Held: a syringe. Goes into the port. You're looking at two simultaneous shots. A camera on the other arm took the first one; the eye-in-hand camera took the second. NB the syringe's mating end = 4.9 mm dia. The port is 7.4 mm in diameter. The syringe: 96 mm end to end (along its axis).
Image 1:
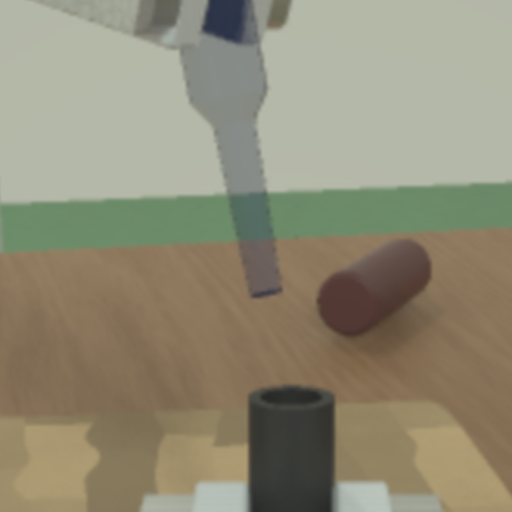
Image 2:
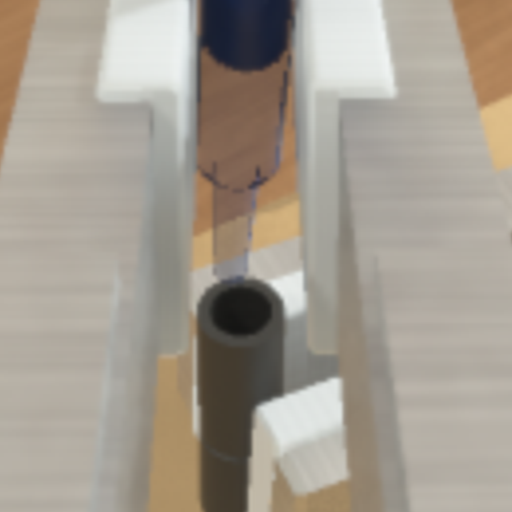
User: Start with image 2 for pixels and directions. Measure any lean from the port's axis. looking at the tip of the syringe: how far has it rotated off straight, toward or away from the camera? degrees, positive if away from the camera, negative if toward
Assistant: +10.4°

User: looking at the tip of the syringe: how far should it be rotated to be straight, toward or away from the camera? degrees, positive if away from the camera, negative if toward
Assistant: -10.4°

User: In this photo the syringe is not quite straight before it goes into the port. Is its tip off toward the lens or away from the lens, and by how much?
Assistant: Away from the lens, 10.4°

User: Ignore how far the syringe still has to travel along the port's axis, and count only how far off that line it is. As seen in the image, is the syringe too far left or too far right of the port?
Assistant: Too far left

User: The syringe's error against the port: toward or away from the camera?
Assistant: Toward

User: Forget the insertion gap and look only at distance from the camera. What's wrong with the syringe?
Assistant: Too close to the camera.

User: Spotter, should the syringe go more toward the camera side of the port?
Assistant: No

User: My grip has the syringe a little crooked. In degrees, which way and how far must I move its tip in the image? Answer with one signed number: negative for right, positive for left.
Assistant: -2.1°

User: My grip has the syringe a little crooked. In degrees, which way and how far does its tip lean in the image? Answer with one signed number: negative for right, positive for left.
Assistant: 2.1°
